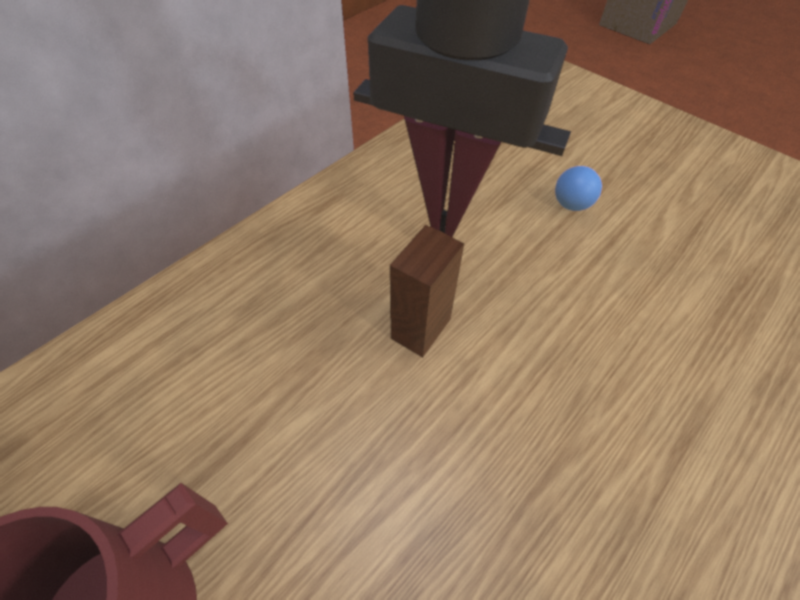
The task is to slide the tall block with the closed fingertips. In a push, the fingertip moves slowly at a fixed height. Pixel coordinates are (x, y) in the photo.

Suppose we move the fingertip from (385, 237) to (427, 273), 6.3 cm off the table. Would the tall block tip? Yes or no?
Yes
